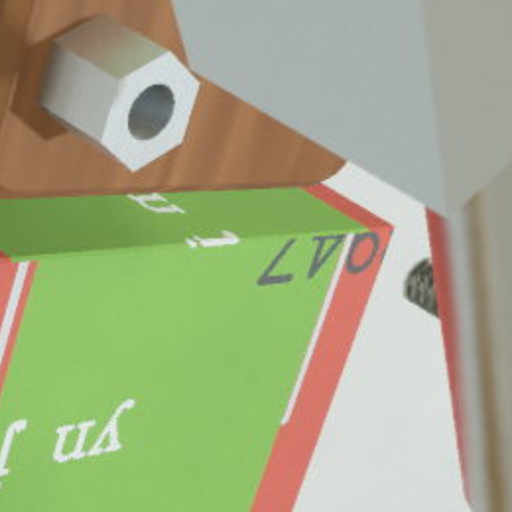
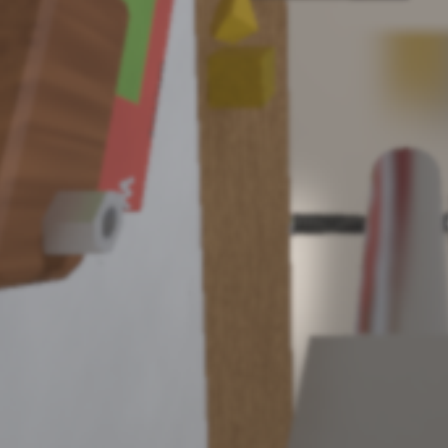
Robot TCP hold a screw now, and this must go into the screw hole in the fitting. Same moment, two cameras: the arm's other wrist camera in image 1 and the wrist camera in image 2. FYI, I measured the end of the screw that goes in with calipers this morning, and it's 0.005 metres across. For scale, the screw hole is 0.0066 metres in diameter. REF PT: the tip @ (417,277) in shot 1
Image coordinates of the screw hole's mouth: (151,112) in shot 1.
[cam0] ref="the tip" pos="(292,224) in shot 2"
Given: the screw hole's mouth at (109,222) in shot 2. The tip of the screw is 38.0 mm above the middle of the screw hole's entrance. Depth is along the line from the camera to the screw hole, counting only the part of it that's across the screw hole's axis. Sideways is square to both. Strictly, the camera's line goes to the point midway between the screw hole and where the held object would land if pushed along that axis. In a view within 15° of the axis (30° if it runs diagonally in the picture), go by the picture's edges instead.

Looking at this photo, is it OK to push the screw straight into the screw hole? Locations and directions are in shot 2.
Yes. It's lined up and straight, so push it straight in.
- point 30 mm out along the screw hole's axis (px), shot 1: (360,238)
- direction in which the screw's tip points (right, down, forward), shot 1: [-0.79, -0.48, 0.38]
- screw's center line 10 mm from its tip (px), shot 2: (339,223)
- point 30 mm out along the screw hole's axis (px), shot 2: (253,221)
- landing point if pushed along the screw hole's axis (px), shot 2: (109,224)
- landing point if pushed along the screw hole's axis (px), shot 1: (147,114)
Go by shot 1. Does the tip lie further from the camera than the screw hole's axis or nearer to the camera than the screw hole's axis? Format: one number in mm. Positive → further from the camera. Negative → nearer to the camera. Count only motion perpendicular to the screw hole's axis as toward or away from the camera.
-0.4
